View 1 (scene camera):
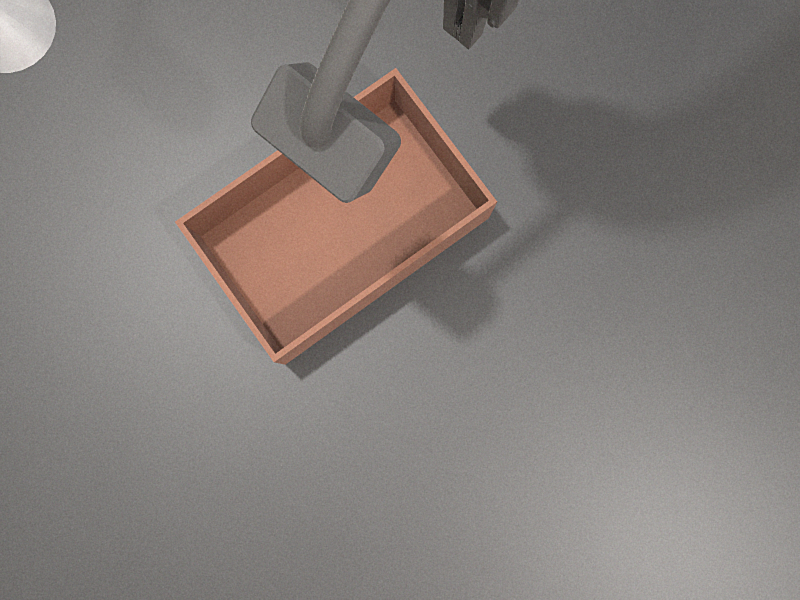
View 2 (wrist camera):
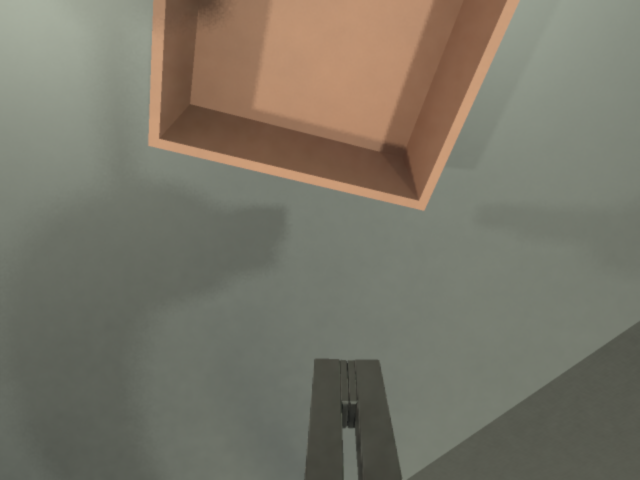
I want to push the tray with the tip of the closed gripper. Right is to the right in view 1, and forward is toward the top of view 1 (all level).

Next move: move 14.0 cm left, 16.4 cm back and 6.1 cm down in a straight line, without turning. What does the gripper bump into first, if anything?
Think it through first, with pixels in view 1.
Path of the gripper's tip: [462, 31] to [245, 312]
Height above the table: 12.1 cm to 6.0 cm
Nothing is in the way.
Answer: Nothing
